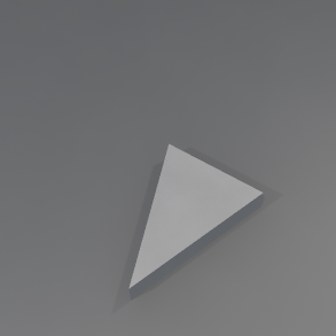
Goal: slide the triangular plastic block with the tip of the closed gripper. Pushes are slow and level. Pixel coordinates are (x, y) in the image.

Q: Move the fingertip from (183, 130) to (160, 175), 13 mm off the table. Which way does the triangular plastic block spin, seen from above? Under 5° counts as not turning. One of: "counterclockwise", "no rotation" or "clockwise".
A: counterclockwise
